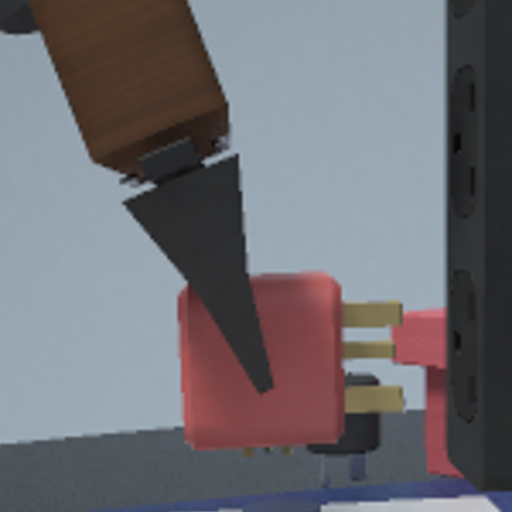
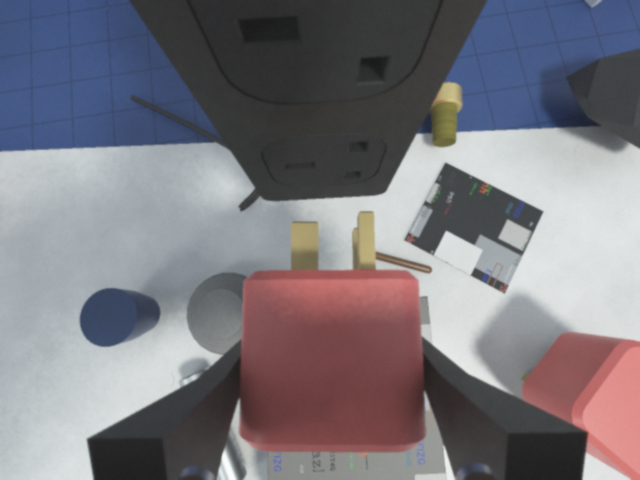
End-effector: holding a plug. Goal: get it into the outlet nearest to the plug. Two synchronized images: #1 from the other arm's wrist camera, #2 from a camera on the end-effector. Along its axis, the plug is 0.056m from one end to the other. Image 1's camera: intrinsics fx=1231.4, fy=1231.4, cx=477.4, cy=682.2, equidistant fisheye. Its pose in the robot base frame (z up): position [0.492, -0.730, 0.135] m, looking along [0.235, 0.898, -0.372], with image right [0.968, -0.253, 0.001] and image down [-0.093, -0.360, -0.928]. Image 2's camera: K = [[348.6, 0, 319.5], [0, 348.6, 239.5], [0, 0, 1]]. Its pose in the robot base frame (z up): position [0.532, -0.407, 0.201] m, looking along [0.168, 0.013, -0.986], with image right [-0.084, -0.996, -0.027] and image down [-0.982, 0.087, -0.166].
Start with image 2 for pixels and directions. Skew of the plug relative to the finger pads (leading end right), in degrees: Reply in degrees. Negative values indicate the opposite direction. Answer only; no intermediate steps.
+1
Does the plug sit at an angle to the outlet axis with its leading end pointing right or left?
right
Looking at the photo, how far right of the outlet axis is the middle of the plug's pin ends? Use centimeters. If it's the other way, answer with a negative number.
+0.08
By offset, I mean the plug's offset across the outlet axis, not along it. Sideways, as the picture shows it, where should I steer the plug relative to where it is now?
Further left
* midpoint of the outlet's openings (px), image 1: (463, 345)
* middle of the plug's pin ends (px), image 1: (398, 351)
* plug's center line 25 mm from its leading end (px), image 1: (303, 355)
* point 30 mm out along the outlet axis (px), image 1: (352, 348)
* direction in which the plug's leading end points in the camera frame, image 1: [0.98, -0.07, 0.16]
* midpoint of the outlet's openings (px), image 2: (324, 165)
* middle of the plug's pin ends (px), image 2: (329, 222)
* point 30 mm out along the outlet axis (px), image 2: (329, 262)
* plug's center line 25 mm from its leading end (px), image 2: (330, 306)
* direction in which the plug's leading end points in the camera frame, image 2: [0.00, -0.99, 0.16]
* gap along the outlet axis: 1.78 cm
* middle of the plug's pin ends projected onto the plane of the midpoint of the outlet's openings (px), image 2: (326, 166)
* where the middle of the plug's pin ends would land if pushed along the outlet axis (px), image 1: (464, 349)
